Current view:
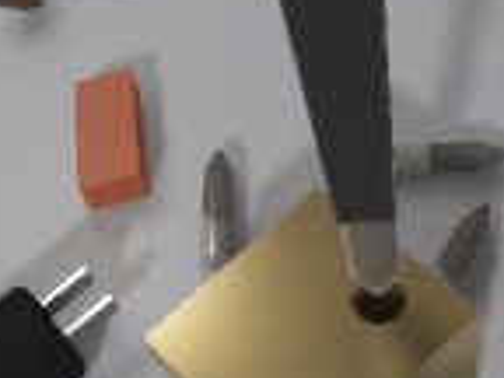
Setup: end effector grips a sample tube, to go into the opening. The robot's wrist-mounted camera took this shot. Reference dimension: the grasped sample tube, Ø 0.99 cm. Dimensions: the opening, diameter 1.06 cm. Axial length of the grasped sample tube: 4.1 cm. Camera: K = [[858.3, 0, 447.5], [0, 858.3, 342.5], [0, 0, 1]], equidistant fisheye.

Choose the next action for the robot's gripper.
It's lined up and straight, so slide it straight in.
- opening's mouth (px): [379, 297]
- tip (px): [379, 290]
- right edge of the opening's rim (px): [405, 294]
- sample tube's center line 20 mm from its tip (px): [371, 231]
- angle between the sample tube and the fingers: 0°
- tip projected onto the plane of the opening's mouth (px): [380, 297]
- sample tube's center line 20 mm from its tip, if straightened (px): [371, 231]
